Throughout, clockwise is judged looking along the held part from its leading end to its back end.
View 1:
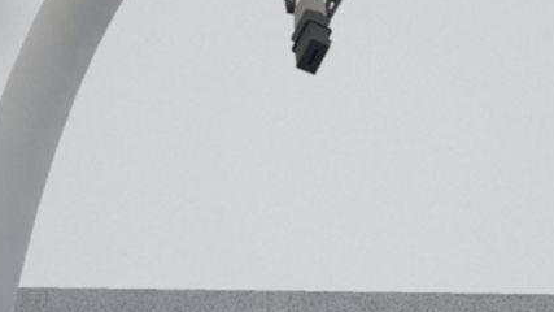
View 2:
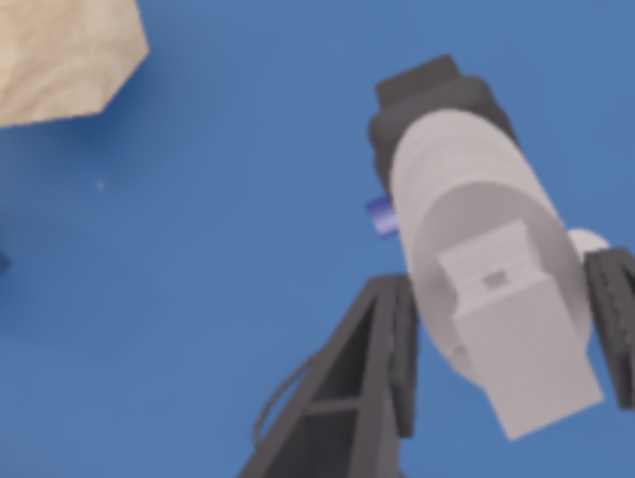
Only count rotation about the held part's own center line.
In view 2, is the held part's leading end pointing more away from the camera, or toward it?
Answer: Away

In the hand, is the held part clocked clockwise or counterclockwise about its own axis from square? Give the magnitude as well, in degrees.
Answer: Clockwise, 15.4 deg

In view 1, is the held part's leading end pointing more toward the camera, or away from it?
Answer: Toward
